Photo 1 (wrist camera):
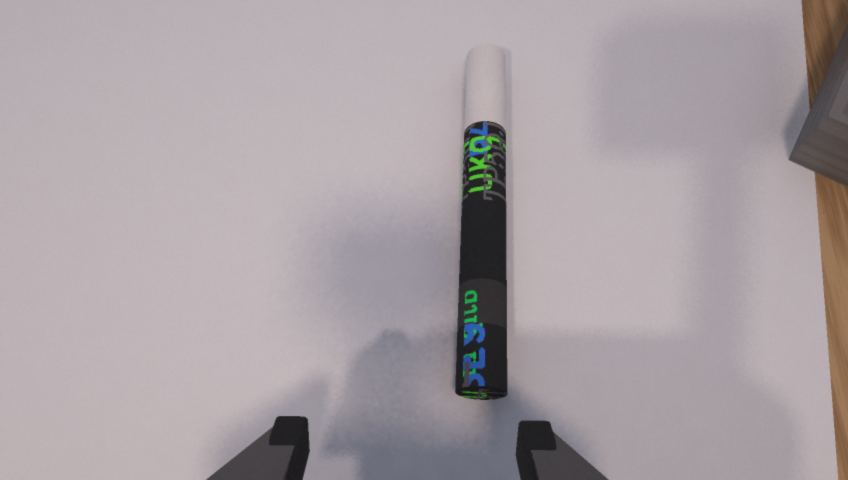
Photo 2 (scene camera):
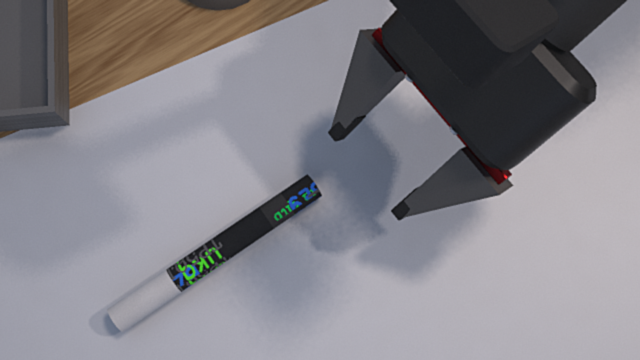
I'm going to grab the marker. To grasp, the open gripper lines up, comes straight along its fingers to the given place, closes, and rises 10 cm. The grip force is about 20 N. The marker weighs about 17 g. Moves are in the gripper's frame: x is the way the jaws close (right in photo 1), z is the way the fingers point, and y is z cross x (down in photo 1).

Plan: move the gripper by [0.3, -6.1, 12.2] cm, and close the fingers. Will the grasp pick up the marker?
No.
